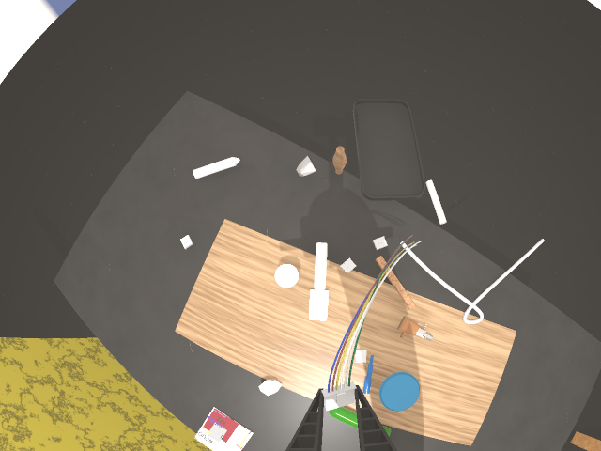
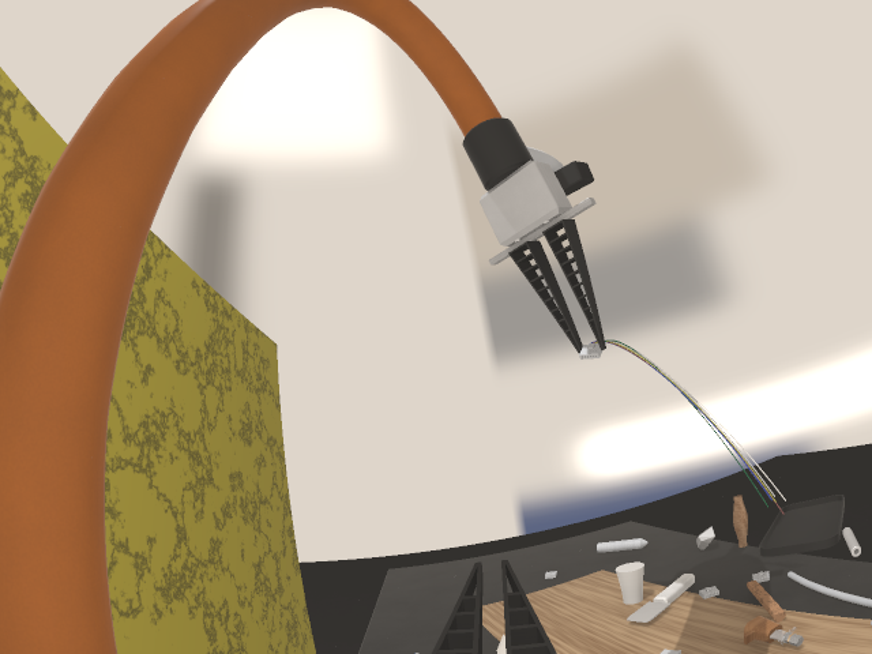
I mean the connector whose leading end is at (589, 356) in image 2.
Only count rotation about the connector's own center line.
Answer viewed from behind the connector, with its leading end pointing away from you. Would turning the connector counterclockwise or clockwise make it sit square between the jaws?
Clockwise
